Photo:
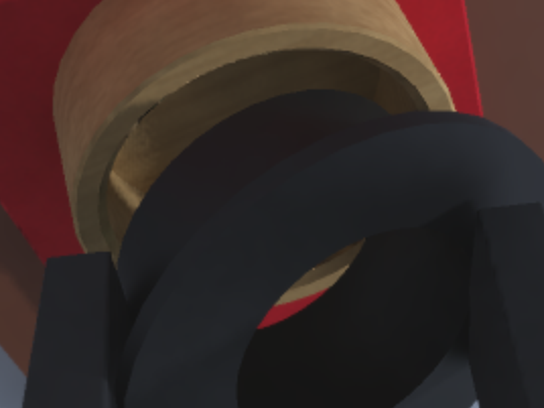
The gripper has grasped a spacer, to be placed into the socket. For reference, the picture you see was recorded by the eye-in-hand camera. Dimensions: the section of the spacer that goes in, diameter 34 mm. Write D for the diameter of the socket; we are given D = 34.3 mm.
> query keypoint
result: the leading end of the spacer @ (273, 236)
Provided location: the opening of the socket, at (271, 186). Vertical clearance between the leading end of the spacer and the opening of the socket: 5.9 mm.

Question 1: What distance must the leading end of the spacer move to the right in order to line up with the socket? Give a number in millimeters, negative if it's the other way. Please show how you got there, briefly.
Leading end at (273, 236), socket at (271, 186)
Gap along the axis ≈ 5.9 mm
Pushed straight in, it lands at (258, 195)
Its miss has a component of 15.6 px to the left
Scale that way ≈ 9.58 px/mm
Offset = 15.6 / 9.58 = 1.6 mm
Answer: +1.6

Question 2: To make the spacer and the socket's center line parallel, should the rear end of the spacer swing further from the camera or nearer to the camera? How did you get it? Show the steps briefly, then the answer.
If it were straight, the spacer would be seen about 51° from end-on
It's seen about 49° from end-on
Its rear end leans 51 - 49 = 2° nearer to the camera, so its leading end points further from the camera
Answer: Further

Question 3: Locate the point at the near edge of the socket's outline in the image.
(229, 71)

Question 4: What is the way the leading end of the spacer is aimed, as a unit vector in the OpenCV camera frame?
[-0.47, -0.53, 0.71]

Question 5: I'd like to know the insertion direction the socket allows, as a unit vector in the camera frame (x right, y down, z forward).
[-0.25, -0.67, 0.70]

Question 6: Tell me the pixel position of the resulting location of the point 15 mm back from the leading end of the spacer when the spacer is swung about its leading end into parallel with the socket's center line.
(316, 356)
